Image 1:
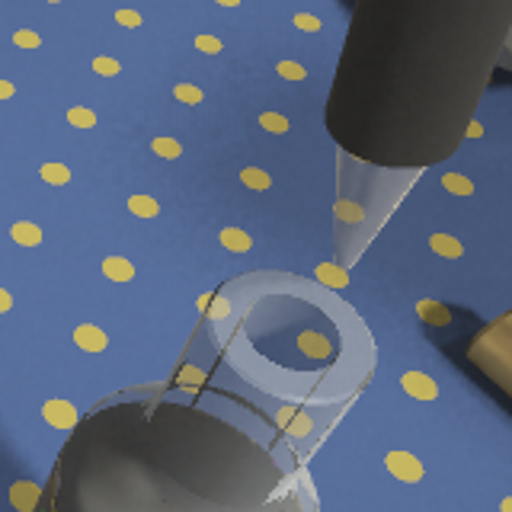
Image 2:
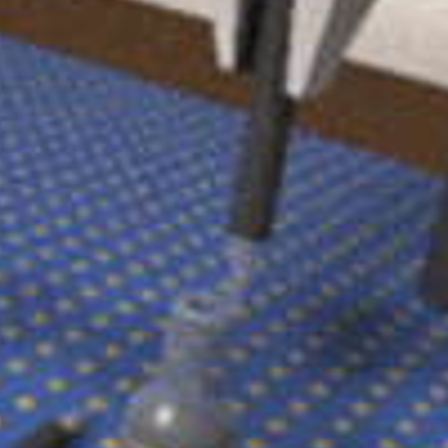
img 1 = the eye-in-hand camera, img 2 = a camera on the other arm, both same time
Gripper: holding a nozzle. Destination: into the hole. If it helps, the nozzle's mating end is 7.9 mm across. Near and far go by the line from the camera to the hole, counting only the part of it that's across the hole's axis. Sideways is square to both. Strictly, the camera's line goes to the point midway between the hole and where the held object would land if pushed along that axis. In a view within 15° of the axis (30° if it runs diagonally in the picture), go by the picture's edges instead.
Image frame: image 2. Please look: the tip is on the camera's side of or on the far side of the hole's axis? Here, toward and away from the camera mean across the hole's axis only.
camera's side
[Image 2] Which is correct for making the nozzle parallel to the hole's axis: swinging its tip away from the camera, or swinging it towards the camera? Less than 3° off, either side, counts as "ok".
away
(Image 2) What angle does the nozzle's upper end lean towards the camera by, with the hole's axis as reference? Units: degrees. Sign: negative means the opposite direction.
-10
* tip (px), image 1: (342, 264)
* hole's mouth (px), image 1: (291, 331)
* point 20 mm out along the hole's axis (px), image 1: (384, 188)
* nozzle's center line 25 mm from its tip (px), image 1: (409, 76)
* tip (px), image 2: (234, 316)
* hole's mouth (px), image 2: (204, 304)
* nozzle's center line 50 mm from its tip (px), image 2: (273, 100)
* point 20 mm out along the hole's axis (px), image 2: (219, 226)
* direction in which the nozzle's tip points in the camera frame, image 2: [-0.16, 0.97, 0.19]
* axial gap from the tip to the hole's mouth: 1.3 mm
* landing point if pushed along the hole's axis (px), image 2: (233, 321)
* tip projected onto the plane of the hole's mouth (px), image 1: (337, 272)
